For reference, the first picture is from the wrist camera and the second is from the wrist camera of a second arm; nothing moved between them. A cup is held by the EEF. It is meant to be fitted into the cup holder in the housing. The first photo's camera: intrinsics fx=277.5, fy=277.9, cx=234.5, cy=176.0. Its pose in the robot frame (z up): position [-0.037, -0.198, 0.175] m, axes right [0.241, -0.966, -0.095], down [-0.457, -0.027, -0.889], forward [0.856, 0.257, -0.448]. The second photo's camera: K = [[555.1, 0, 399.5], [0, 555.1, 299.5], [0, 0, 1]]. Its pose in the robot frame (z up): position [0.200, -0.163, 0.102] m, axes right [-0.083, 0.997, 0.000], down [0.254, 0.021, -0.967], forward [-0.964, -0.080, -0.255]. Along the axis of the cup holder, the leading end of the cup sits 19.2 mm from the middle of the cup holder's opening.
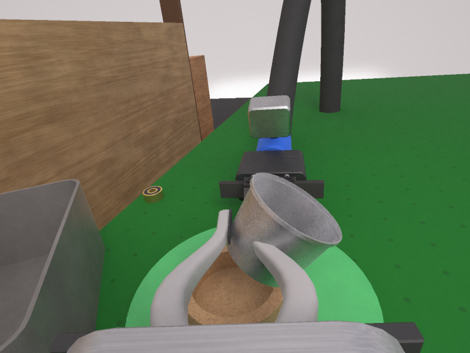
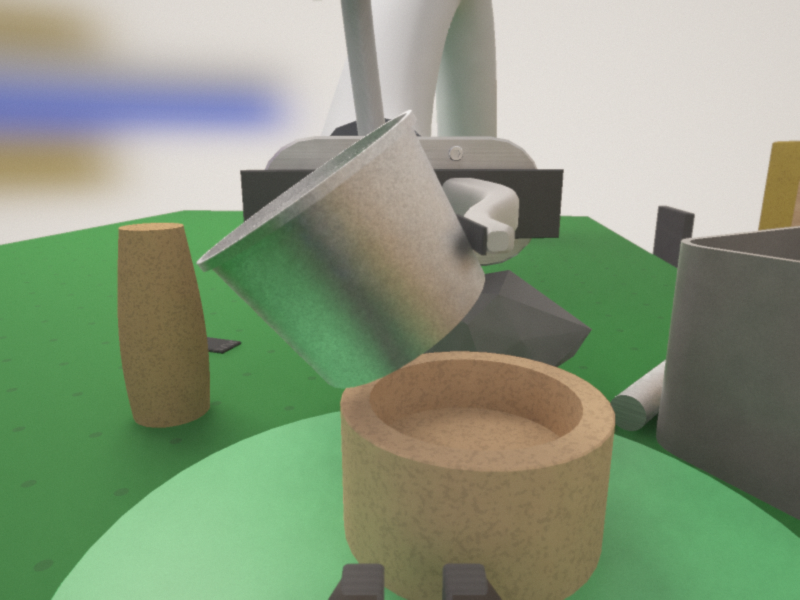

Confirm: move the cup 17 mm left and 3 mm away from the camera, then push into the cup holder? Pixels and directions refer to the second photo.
Not yet. That move goes the wrong way. Tilt the cup's top 33° right and 10° away from the camera, pivoting on its leading end. Shift the cup 17 mm right and 3 mm away from the camera. Then slide it straight in.
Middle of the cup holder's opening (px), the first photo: x=232, y=279
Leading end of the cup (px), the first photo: x=259, y=253
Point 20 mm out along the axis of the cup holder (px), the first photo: x=228, y=253
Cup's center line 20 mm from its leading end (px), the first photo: x=279, y=228
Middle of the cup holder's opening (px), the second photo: x=473, y=396
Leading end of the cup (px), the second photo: x=402, y=321
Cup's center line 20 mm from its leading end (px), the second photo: x=350, y=250
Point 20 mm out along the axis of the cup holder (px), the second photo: x=476, y=316
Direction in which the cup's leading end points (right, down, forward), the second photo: [0.55, 0.77, 0.31]
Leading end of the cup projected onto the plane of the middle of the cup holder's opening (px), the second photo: x=401, y=399
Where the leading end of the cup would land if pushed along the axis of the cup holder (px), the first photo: x=261, y=278
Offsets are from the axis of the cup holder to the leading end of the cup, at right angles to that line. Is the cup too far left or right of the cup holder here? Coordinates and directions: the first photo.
right
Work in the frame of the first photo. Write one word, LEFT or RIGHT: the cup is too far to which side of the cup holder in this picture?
RIGHT
